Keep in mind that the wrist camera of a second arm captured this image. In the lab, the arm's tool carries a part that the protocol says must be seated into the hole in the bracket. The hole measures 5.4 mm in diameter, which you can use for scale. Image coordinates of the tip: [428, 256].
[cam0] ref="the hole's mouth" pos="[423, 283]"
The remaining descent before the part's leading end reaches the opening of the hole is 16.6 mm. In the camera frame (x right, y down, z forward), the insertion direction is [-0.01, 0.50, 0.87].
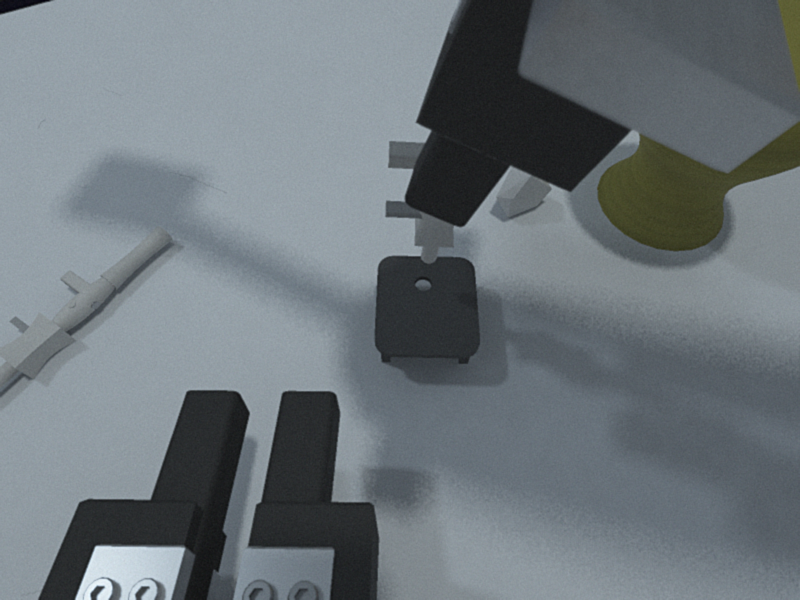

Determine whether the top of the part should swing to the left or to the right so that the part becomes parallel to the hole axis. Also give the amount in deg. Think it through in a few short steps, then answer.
Tip at [428, 256]
10 mm back along its center line: [432, 240]
If it were straight, that would be at [431, 236]
The difference has a component of 1.8 px to the right
At about 3.56 px/mm, that's 1.8 / 3.56 = 0.5 mm
Its top leans asin(0.5 / 10) = 3° that way, so its tip points to the left
Answer: left, 3°
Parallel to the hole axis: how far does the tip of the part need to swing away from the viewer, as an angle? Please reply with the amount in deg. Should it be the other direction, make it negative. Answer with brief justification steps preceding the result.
If it were straight, the part would be seen about 35° from end-on
It's seen about 28° from end-on
Its top leans 35 - 28 = 7° toward the viewer, so its tip points away from the viewer
Answer: -7
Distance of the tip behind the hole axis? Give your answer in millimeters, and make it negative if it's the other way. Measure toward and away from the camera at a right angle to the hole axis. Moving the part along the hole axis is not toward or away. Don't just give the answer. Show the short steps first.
Tip at [428, 256], hole at [423, 283]
Gap along the axis ≈ 16.6 mm
Pushed straight in, it lands at [425, 285]
Its miss has a component of 2.4 px toward the viewer
Scale that way ≈ 2.58 px/mm
Offset = 2.4 / 2.58 = 0.9 mm
Answer: -0.9
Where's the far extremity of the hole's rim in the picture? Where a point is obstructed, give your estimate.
[424, 276]
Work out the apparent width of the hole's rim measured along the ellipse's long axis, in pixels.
16 px
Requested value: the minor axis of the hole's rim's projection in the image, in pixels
14 px
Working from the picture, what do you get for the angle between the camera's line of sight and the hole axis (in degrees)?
32°
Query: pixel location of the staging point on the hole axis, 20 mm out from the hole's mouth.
[427, 247]
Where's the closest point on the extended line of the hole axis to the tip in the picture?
[426, 253]
